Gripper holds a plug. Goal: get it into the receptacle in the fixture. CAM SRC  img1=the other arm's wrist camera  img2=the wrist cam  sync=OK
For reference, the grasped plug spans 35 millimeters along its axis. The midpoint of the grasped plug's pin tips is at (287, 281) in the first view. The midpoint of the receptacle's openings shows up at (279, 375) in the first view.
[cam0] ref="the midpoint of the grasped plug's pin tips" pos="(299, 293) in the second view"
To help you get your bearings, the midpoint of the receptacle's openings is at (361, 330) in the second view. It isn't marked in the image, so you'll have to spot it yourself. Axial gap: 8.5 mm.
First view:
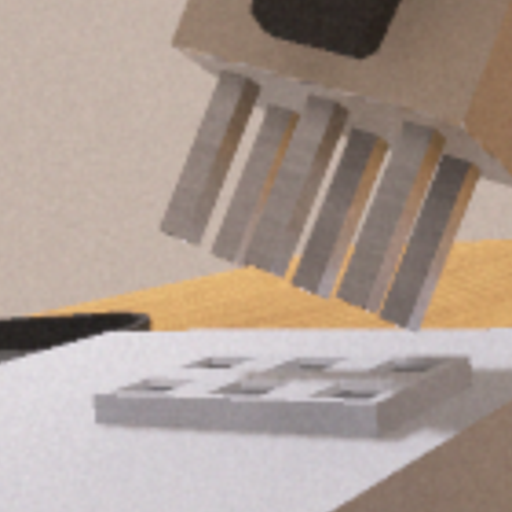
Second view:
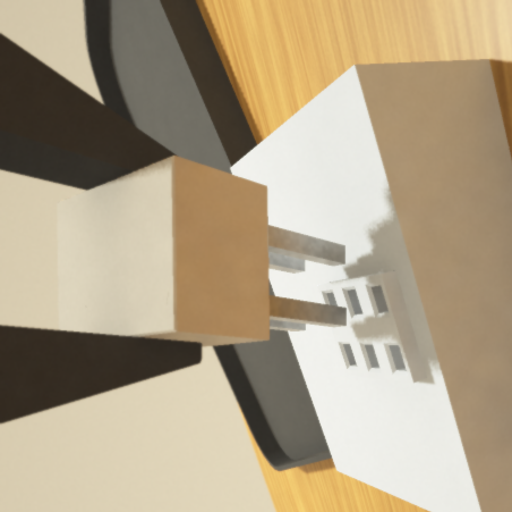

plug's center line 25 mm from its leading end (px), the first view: (368, 77)
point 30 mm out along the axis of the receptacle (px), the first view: (249, 88)
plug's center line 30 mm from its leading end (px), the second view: (143, 266)
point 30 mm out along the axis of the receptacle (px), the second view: (214, 376)
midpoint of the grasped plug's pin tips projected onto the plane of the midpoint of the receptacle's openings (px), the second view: (338, 283)
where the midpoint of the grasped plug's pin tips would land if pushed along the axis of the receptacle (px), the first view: (294, 355)
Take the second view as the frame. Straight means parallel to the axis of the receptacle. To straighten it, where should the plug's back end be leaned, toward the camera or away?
It should be leaned away from the camera.
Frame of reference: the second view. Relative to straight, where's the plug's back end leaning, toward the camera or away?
It's leaning toward the camera.
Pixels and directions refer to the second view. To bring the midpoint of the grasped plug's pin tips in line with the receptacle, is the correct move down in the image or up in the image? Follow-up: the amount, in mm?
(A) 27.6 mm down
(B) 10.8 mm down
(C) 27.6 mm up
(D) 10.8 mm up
B
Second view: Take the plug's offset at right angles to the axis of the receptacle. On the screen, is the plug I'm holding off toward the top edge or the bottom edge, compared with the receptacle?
top
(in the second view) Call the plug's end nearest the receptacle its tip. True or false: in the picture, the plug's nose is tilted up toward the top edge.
False
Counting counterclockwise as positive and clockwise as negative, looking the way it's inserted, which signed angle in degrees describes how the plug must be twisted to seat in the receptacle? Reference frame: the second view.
-2°
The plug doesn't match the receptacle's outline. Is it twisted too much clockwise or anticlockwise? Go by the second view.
anticlockwise
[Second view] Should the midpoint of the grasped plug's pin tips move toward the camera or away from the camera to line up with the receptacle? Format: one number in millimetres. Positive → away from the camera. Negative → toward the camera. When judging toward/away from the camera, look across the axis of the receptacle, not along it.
-3.6
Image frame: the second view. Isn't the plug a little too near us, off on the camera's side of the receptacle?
No
